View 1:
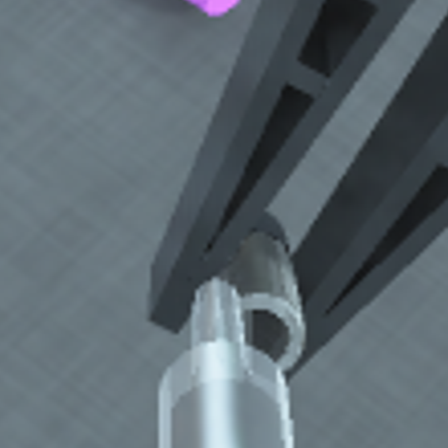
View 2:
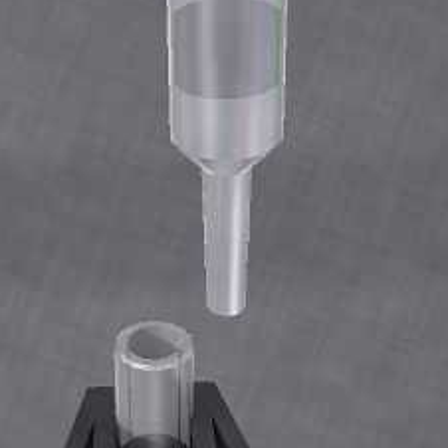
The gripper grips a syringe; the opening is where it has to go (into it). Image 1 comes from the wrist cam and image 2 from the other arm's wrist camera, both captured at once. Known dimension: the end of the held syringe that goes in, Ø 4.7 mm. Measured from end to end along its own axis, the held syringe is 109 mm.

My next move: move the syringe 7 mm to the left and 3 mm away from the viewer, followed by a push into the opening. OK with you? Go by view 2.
Not yet. Tilt the syringe's back end 3° toward the viewer, pivoting on its tip. Then make that move, and push it straight in.
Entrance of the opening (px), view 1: (258, 339)
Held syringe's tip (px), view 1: (216, 299)
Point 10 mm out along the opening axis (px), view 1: (265, 383)
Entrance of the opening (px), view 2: (153, 342)
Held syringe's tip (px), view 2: (226, 305)
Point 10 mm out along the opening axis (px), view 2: (152, 265)
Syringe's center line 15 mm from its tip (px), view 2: (226, 171)
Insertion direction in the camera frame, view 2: [0.07, 0.83, 0.55]
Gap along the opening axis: 8 mm
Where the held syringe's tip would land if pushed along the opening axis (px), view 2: (224, 364)
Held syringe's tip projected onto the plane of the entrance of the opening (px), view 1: (212, 267)

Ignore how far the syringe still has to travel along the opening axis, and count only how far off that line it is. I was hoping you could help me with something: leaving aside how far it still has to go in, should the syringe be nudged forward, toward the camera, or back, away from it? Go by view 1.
back

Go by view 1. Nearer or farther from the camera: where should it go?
farther

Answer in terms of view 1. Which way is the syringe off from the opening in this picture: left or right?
left
